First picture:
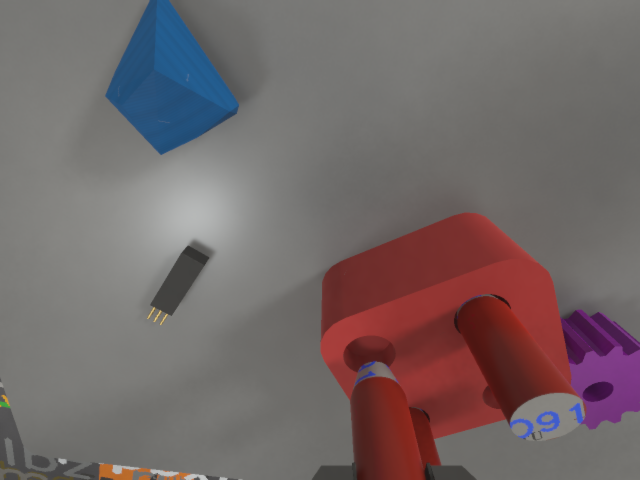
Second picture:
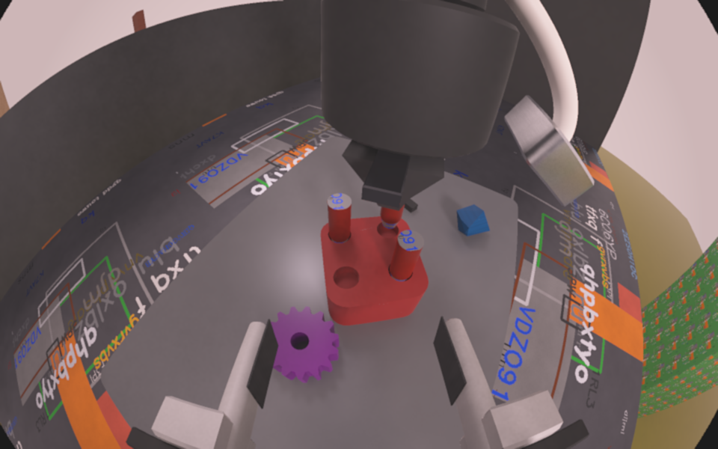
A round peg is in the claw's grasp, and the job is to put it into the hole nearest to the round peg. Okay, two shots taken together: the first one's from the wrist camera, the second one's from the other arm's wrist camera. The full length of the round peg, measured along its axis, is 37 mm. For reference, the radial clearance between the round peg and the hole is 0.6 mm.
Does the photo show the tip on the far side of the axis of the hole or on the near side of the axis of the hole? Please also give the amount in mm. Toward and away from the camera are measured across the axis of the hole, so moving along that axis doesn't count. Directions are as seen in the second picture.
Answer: 0.5 mm to the near side
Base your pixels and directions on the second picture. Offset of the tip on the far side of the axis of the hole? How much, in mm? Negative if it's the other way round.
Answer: -0.5
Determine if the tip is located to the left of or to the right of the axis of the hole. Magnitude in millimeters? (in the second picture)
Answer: 0.0 mm
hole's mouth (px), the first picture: (369, 355)
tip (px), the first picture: (374, 373)
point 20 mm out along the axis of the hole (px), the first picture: (378, 418)
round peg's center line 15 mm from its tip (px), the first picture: (381, 424)
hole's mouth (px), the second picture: (387, 229)
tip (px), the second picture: (389, 223)
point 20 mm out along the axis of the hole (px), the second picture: (392, 208)
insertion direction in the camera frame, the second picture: [-0.04, 0.68, 0.74]
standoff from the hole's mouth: 6.6 mm
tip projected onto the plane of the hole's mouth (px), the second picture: (387, 230)
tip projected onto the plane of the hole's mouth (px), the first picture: (371, 355)
